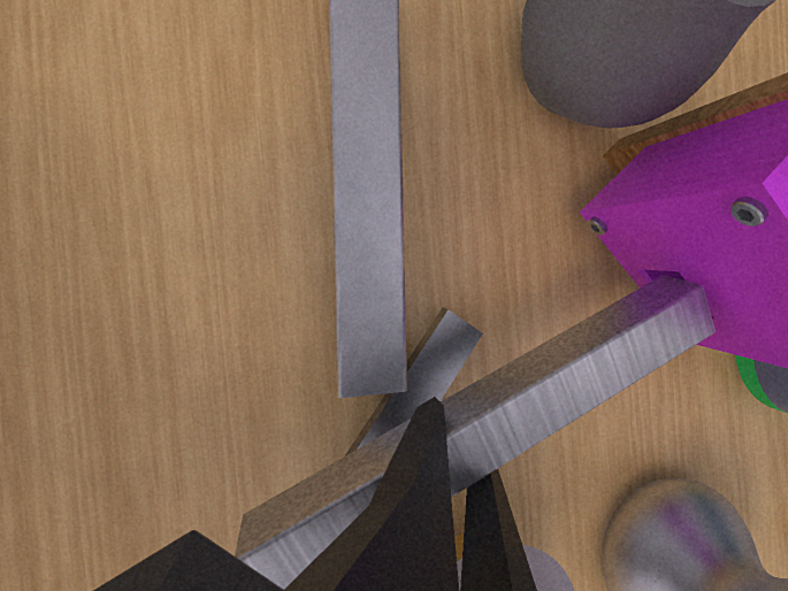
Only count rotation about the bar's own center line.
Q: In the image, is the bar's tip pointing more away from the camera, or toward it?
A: Away

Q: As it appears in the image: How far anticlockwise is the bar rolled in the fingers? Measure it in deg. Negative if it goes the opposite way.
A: 1

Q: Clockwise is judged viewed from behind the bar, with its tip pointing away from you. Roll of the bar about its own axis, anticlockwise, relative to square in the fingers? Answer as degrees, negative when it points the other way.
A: 1
